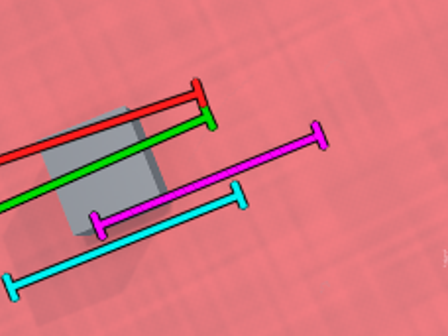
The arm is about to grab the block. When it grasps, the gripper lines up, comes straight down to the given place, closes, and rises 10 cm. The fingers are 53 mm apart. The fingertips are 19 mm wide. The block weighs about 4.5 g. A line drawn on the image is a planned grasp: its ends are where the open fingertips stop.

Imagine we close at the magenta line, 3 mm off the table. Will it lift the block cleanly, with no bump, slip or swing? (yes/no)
no
